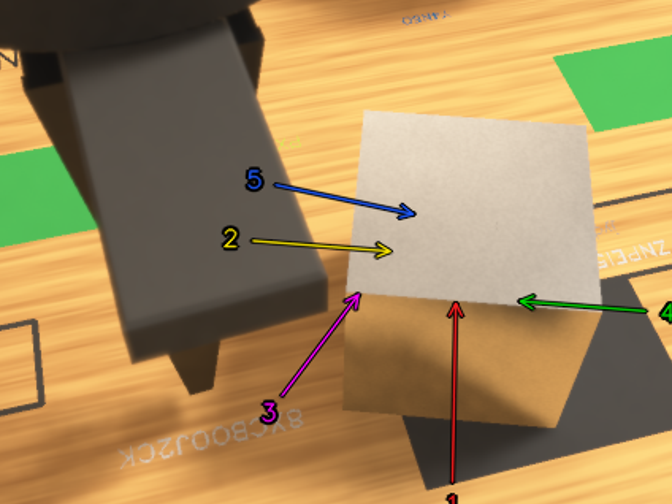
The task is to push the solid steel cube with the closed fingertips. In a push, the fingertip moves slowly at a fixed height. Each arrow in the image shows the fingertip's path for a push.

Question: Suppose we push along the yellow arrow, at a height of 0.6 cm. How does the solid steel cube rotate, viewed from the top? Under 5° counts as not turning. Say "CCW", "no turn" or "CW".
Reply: CW
